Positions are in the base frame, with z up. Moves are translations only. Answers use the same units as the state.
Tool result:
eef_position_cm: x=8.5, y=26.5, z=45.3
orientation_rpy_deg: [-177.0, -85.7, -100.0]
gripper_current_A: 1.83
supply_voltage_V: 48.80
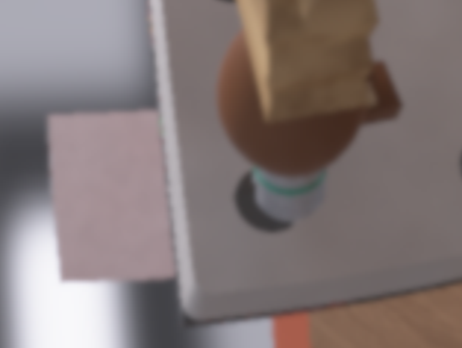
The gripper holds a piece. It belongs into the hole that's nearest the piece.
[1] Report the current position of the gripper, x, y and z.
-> x=8.5, y=26.5, z=45.3
